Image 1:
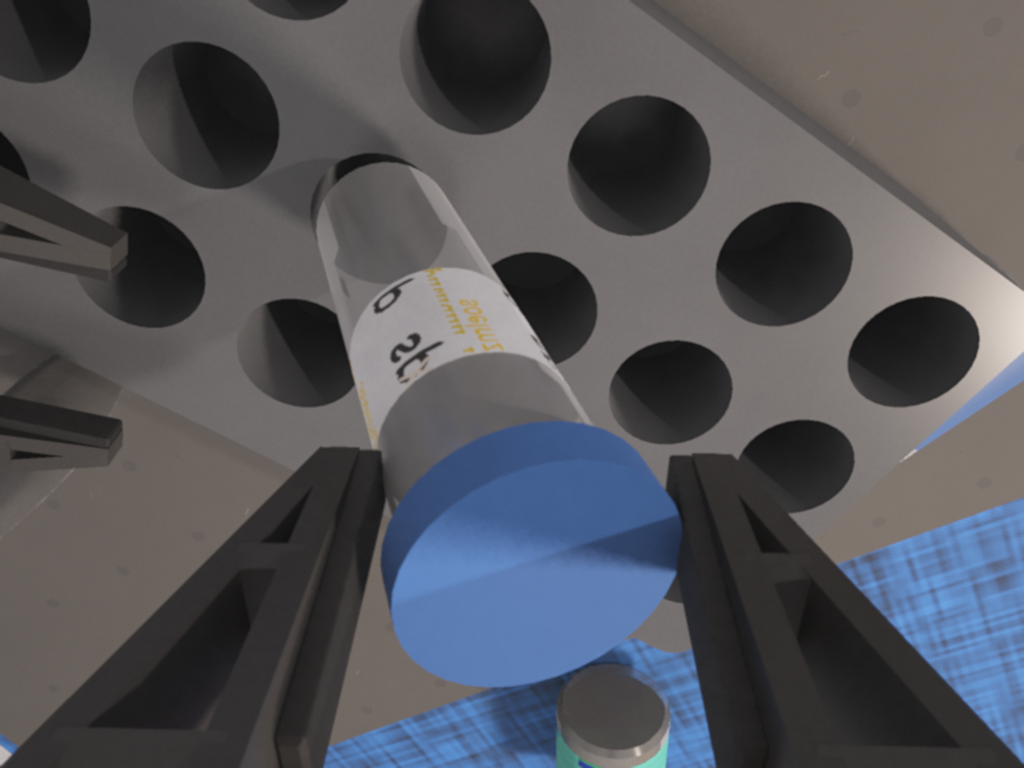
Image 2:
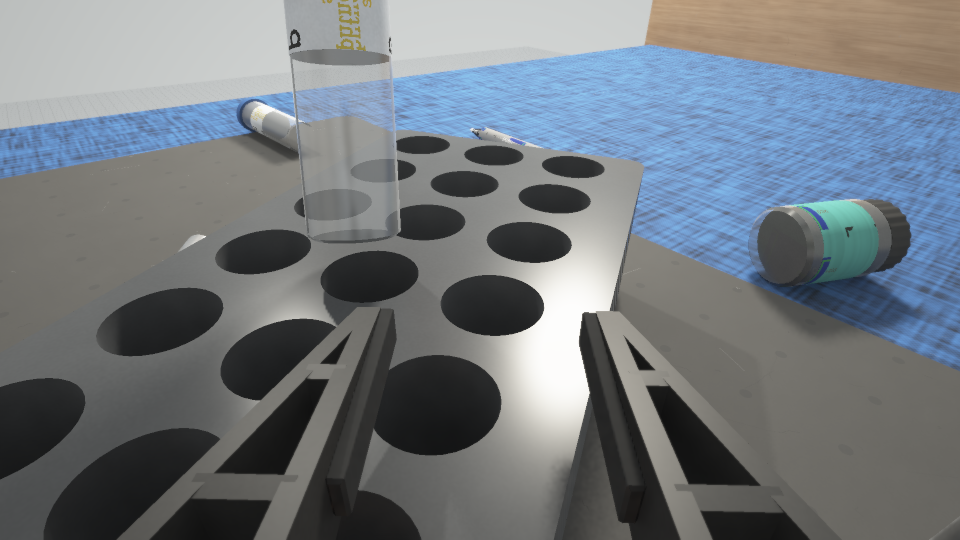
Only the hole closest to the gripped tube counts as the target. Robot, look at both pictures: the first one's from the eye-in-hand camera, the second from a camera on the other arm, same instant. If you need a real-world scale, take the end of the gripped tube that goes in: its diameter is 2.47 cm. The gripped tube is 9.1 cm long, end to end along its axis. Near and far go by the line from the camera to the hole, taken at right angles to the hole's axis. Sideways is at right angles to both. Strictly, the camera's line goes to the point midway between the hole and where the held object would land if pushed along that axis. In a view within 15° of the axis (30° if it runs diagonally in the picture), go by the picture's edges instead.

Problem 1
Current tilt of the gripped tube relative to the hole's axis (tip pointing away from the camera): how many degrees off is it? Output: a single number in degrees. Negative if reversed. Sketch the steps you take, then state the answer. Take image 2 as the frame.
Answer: If it were straight, the gripped tube would be seen about 62° from end-on
It's seen about 80° from end-on
Its tail end leans 80 - 62 = 18° further from the camera, so its tip points nearer to the camera
Answer: -18

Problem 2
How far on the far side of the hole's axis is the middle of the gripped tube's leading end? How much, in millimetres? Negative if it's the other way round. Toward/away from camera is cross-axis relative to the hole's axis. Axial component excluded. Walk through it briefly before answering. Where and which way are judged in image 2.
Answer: Image 2: tip at (355, 235), hole at (370, 274)
Image 1: tip at (384, 227), hole at (379, 221)
Let g be the gap along the axis, d the offset away from image 2's camera, and s the offset to the right in image 2
s ≈ -2.9 mm
In image 2 it looks 10.9 mm out along the axis: 0.85 g + 0.53 d + 0.01 s = 10.9
In image 1 it looks 1.4 mm across the axis (right is positive): 0.88 d + 0.47 s = 1.4
Solving: g = 10.9 mm, d = 3.1 mm
Answer: 3.1

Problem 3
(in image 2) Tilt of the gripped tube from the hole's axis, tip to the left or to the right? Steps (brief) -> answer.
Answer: Tip at (355, 235)
50 mm back along its center line: (340, 36)
If it were straight, that would be at (330, 34)
The difference has a component of 9.1 px to the right
At about 4.42 px/mm, that's 9.1 / 4.42 = 2.1 mm
Its tail end leans asin(2.1 / 50) = 2° that way, so its tip points to the left
Answer: left

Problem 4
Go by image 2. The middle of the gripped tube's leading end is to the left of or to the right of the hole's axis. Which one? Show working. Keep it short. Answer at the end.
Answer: Tip at (355, 235), hole at (370, 274)
Gap along the axis ≈ 10.9 mm
Pushed straight in, it lands at (359, 270)
Its miss has a component of 10.5 px to the left
Scale that way ≈ 3.65 px/mm
Offset = 10.5 / 3.65 = 2.9 mm
Answer: left
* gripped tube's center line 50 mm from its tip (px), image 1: (447, 366)
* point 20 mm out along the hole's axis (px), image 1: (361, 261)
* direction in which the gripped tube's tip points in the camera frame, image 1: [-0.29, -0.53, 0.80]
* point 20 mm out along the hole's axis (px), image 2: (363, 209)
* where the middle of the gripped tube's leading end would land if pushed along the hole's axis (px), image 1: (393, 206)

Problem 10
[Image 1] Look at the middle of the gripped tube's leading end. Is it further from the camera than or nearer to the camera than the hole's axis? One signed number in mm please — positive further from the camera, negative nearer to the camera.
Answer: -4.0

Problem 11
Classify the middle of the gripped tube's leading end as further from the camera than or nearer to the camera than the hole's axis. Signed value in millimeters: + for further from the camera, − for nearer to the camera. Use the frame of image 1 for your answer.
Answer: -4.0
